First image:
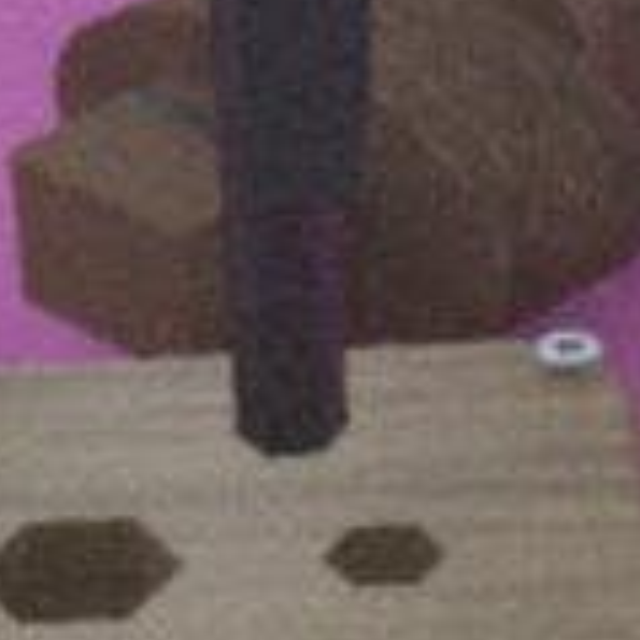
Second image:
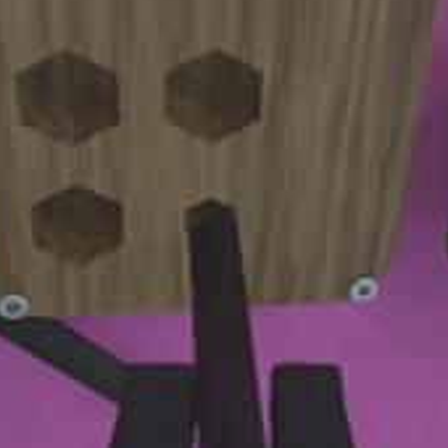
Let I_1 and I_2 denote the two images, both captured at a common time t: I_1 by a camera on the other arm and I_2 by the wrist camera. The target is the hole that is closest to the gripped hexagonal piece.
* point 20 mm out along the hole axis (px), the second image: [220, 315]
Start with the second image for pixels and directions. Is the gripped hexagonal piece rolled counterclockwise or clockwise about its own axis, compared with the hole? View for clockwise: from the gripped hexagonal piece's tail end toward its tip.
counterclockwise
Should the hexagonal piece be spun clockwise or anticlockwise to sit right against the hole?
clockwise
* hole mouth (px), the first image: [385, 555]
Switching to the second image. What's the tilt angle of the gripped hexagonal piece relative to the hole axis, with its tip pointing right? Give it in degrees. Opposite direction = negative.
1.2
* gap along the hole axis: 11 mm
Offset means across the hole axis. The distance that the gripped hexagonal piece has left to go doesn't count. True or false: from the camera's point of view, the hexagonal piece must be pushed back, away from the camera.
True
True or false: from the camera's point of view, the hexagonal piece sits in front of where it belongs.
True
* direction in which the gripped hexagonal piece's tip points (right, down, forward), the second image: [-0.11, -0.51, 0.85]
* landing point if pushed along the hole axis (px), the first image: [299, 562]
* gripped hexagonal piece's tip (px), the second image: [213, 236]
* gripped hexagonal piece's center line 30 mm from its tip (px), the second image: [229, 414]
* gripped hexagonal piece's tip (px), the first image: [292, 430]
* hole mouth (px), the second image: [210, 221]
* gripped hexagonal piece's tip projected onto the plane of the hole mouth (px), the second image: [208, 189]
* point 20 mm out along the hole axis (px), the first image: [375, 310]
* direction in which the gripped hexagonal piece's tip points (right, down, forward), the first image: [0.08, 0.78, 0.62]
